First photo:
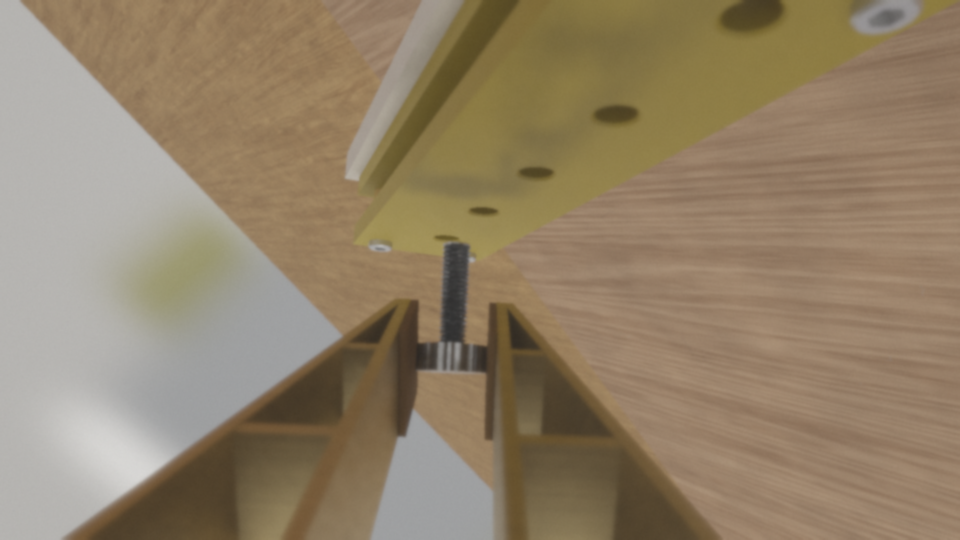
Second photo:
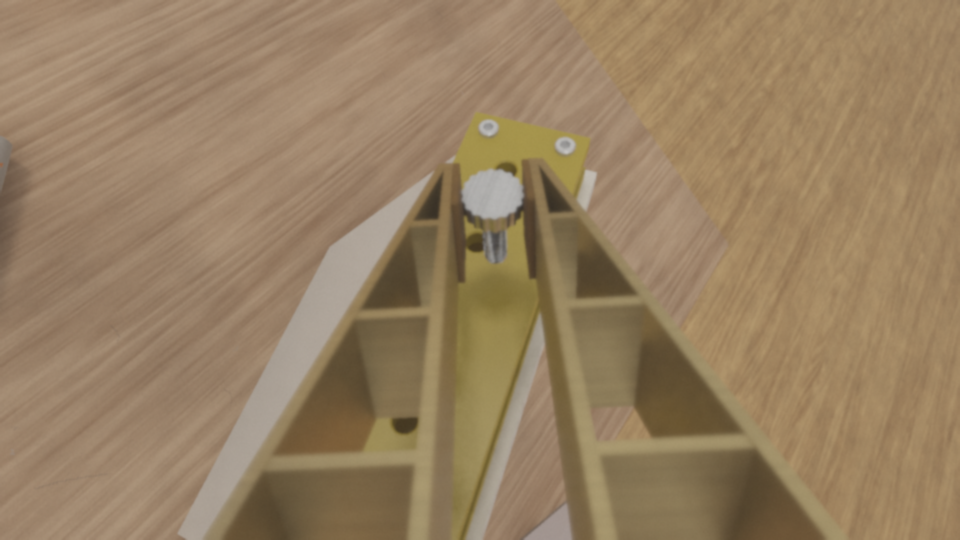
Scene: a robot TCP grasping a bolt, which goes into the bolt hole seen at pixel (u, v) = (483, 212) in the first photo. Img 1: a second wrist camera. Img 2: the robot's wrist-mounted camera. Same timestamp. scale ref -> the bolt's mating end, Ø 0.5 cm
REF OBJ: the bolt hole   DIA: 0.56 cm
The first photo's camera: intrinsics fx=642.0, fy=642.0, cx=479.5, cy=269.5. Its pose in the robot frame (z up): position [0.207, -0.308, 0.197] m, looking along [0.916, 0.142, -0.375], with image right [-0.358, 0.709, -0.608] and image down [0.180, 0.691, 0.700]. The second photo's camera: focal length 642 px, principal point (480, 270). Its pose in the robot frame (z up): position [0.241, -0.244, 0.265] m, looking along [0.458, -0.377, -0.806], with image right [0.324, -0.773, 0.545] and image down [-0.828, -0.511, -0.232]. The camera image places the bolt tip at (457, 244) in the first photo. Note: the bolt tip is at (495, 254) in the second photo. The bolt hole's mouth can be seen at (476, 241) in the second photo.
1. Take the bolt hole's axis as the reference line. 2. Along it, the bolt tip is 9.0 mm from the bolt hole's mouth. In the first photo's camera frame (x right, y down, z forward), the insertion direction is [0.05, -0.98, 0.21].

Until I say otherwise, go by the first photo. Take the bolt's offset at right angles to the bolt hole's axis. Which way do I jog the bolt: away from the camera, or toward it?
away

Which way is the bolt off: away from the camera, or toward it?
toward

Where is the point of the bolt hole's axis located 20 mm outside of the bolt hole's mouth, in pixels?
(478, 315)

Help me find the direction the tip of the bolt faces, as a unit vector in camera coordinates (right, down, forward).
[0.04, -0.98, 0.19]

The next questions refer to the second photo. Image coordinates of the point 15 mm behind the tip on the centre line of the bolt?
(493, 214)

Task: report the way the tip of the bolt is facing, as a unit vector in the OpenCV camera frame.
[0.05, 0.51, 0.86]

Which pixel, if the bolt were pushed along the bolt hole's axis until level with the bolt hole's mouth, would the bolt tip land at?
(496, 274)

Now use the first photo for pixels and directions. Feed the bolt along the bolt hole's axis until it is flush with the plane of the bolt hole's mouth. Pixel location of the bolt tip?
(459, 195)
